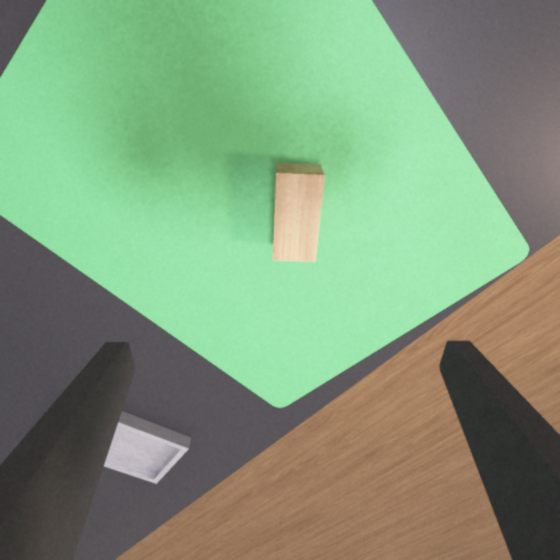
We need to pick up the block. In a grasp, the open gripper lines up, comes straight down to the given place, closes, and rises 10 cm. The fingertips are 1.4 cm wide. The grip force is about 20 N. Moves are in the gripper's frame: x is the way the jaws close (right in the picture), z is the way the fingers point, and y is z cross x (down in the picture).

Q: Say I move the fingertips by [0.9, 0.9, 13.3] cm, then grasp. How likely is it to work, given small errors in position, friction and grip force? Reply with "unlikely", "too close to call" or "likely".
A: too close to call

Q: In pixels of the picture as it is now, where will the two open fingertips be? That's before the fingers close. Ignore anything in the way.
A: [217, 217] and [376, 217]

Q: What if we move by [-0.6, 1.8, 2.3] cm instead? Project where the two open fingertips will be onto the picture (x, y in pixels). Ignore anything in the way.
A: [144, 346] and [395, 345]

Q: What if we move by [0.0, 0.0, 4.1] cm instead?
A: [164, 286] and [406, 285]

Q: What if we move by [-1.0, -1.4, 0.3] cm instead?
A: [92, 314] and [417, 313]

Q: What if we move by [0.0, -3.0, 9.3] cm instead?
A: [181, 176] and [386, 175]

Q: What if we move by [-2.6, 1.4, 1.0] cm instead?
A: [78, 362] and [353, 361]

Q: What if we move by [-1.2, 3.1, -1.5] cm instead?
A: [102, 454] and [403, 453]

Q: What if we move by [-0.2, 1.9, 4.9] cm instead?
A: [171, 309] and [390, 308]
